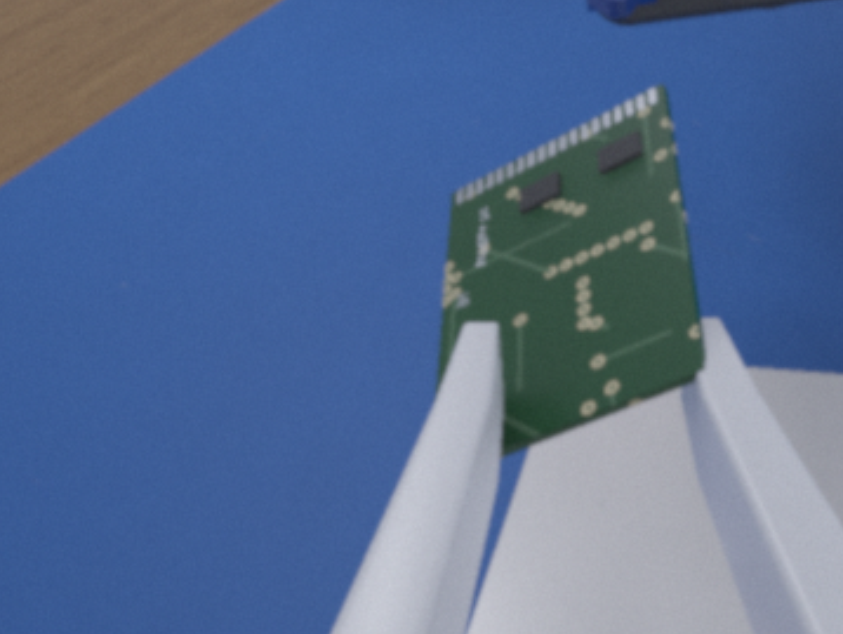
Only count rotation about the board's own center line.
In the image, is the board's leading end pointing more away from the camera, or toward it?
Away
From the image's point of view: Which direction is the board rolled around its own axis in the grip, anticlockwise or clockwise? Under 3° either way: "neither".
Anticlockwise
